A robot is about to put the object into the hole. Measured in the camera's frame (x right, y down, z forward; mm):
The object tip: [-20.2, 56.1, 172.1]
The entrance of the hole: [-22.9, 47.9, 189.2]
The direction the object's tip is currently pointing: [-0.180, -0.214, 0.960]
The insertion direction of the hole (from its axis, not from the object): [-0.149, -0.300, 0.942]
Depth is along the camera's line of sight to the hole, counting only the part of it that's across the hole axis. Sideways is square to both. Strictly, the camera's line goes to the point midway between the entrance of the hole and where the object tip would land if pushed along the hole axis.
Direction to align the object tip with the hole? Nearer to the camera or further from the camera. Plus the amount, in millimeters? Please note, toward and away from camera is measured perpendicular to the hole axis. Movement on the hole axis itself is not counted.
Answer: Nearer, 2.7 mm
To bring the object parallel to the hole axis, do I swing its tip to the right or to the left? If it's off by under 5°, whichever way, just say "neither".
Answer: neither
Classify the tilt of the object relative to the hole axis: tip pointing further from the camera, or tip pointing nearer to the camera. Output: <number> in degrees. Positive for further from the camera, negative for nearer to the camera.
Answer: 5.0
